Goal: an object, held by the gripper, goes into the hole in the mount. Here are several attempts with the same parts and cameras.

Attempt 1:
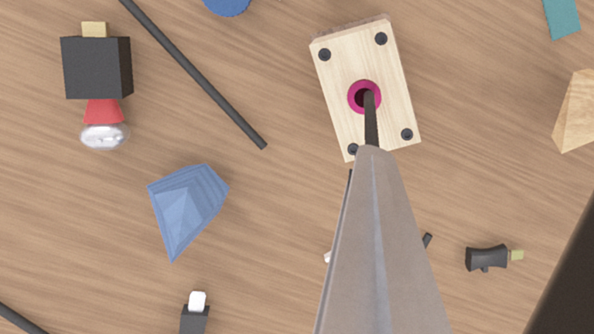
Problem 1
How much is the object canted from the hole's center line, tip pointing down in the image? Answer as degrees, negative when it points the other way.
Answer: -3
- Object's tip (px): (369, 95)
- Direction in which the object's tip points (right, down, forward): [-0.02, -0.30, 0.95]

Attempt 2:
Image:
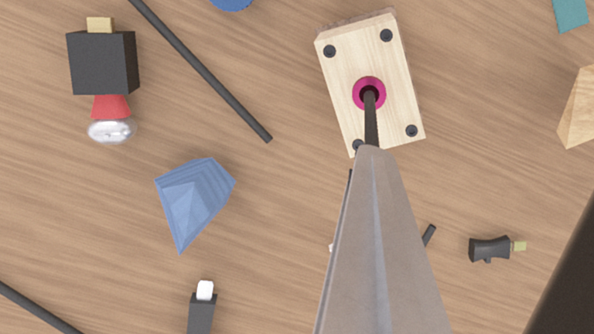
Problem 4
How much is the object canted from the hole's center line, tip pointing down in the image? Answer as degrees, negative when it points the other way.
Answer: 0
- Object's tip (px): (369, 95)
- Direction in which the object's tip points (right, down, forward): [-0.02, -0.30, 0.95]

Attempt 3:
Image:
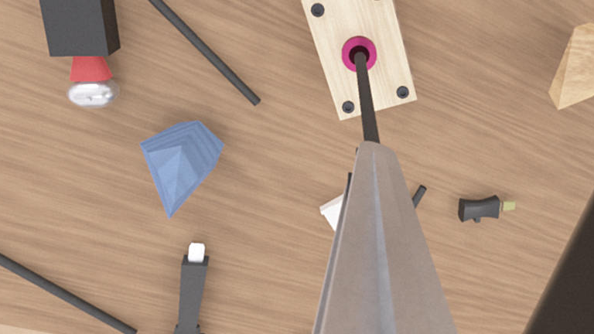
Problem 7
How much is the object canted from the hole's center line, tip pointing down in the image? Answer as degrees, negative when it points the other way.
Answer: -7
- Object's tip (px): (359, 57)
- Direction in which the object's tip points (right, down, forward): [-0.08, -0.48, 0.87]

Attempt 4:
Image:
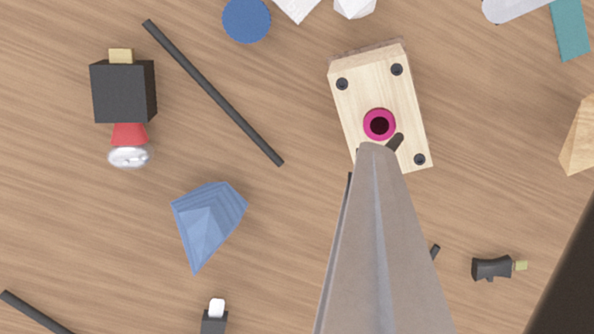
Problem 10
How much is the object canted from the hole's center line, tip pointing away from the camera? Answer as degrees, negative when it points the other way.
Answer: 14
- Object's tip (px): (399, 137)
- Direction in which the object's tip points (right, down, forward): [0.15, -0.08, 0.99]
